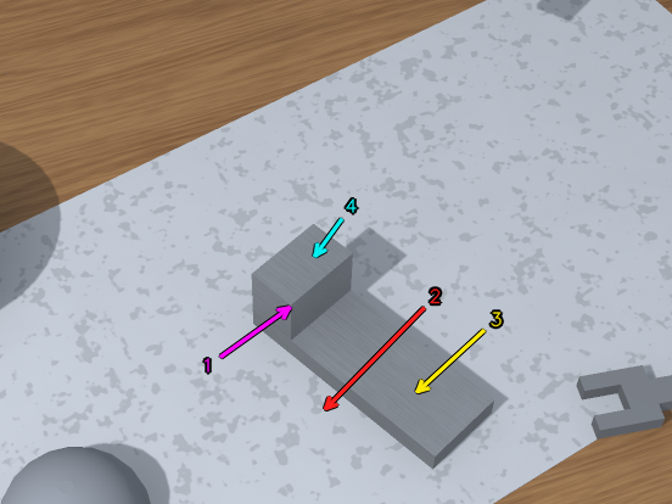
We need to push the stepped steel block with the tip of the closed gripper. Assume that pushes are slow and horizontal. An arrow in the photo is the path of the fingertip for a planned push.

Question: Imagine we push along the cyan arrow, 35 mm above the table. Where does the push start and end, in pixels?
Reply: From (341, 219) to (315, 255)

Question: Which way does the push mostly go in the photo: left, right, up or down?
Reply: down

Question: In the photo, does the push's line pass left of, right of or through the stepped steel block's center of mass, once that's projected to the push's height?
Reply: Left of it

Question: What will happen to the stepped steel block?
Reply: It slides, and turns counterclockwise by about 10° (seen from above).
